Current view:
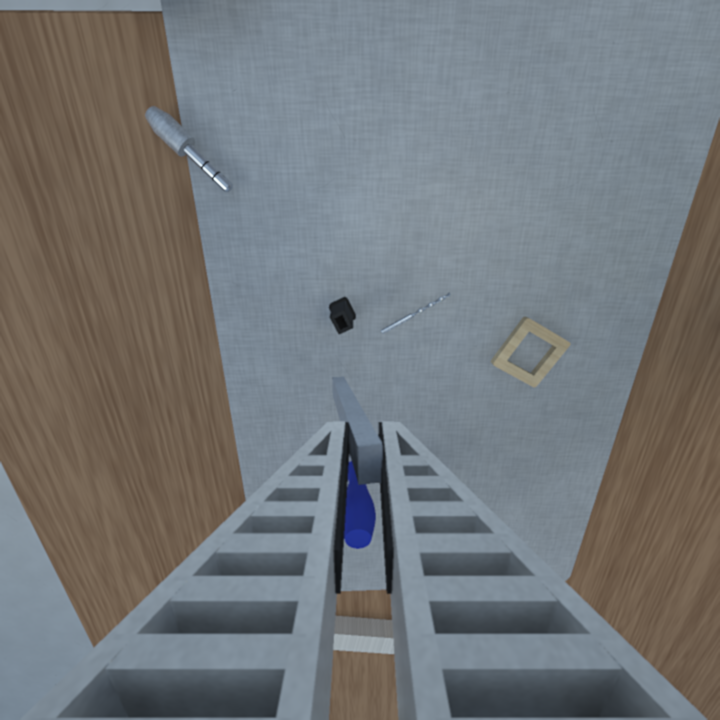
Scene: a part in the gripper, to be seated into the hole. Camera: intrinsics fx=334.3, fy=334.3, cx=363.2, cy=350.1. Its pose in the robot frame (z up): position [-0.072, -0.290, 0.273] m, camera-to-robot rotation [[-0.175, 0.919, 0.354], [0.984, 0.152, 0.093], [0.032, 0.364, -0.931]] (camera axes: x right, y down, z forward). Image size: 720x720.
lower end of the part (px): (338, 386)
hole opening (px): (341, 322)
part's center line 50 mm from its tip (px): (356, 430)
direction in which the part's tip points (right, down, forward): [-0.16, -0.10, 0.98]
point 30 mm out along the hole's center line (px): (339, 338)
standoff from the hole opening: 86.6 mm
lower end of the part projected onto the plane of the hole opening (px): (343, 320)
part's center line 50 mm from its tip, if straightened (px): (330, 485)

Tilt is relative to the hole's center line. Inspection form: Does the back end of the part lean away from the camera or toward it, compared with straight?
The back end leans 16.4° toward the camera.

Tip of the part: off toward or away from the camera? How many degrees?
Away, 16.4°

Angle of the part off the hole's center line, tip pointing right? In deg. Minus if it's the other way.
-5.5

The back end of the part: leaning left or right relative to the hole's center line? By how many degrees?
right, 5.5 degrees

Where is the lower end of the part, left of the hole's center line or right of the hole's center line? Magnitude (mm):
right, 1.4 mm

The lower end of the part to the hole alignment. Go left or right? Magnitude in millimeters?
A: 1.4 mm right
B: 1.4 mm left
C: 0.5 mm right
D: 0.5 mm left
B

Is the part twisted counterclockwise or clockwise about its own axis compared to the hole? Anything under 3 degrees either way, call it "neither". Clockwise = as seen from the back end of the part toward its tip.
clockwise

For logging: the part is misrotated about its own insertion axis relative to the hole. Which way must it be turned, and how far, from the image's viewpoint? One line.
counterclockwise 25.5 degrees

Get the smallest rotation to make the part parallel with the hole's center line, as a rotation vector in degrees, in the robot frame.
[5, 17, 0]

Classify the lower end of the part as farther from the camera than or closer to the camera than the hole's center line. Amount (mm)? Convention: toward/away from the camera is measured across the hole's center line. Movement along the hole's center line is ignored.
closer, 1.2 mm

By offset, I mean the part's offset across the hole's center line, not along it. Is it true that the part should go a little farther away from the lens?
Yes

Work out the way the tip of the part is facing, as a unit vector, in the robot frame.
[0.29, -0.08, -0.95]

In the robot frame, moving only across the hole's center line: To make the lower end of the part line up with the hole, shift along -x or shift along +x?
+x
